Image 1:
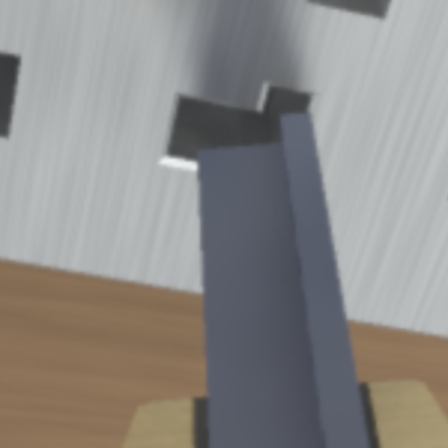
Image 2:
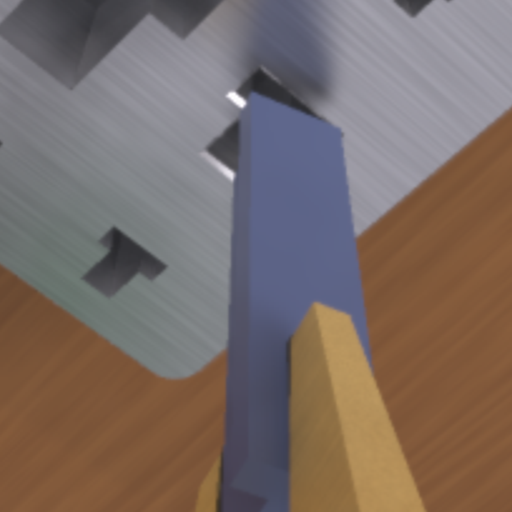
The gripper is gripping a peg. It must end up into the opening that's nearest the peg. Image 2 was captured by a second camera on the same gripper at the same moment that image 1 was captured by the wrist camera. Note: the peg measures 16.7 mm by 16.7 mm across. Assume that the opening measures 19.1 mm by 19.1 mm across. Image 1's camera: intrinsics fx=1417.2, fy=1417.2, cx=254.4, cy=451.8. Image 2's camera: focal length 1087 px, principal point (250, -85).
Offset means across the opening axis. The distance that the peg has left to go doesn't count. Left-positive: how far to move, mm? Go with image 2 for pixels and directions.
2 mm
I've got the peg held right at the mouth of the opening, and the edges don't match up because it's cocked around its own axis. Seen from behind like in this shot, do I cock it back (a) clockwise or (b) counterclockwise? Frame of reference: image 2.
a
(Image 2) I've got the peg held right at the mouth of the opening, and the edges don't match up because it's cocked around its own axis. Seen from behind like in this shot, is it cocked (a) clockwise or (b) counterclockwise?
b
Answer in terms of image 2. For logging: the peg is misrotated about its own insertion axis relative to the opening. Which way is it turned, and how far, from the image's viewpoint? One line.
counterclockwise 18 degrees
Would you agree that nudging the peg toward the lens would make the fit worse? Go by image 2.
Yes
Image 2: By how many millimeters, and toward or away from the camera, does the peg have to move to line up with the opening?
2 mm away from the camera.
